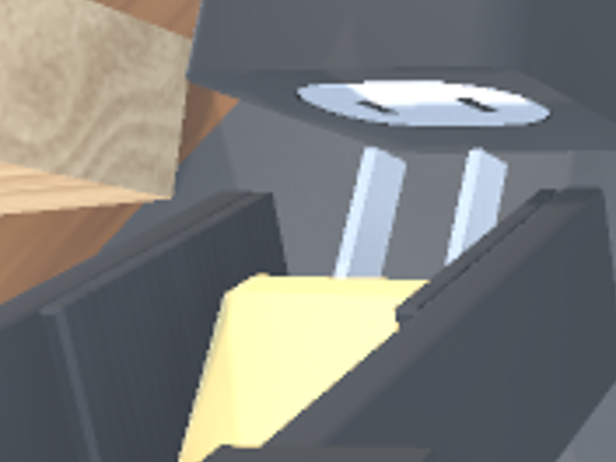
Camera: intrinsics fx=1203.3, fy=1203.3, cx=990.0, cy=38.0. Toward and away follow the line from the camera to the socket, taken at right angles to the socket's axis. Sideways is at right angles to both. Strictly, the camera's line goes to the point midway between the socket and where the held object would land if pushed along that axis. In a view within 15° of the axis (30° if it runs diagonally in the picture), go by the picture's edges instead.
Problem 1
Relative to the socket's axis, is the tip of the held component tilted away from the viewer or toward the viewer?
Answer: Away
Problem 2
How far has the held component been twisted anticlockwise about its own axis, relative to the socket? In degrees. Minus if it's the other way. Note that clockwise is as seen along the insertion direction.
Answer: -1
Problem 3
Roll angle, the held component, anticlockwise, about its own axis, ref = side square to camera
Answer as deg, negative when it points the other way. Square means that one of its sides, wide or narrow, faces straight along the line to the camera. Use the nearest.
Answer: +31
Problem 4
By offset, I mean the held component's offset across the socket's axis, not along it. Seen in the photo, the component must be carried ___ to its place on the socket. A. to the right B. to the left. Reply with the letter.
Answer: B
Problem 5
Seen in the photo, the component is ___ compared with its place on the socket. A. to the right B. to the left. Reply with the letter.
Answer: A
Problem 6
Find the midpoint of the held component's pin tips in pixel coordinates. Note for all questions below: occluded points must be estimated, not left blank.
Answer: [437, 154]
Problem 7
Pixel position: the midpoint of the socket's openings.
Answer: [427, 106]
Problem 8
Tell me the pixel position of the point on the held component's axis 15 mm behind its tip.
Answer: [409, 282]
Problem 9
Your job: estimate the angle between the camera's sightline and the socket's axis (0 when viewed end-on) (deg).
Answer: 78 deg
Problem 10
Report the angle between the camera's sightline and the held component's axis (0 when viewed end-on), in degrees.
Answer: 77 deg
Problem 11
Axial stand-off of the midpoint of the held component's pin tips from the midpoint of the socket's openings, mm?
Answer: 5.8 mm
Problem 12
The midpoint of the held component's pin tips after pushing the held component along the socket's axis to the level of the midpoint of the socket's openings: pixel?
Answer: [444, 106]
